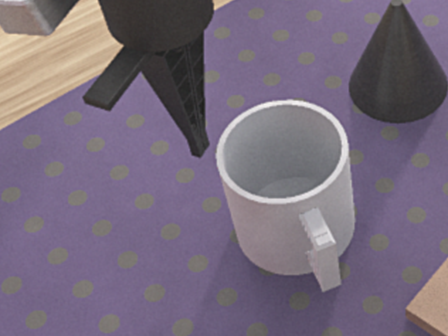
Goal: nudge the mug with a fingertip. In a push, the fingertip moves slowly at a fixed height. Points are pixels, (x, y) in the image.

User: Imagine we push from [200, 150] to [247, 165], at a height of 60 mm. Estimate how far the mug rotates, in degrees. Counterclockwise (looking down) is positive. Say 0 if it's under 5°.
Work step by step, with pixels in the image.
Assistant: In the image, it goes mostly right.
The center of mass is at [293, 201]. Projected to the push's height, it's at [289, 176].
The push's line passes through the center of mass.
Pushing right, through the center of mass, slides it with almost no turn.
Answer: 0
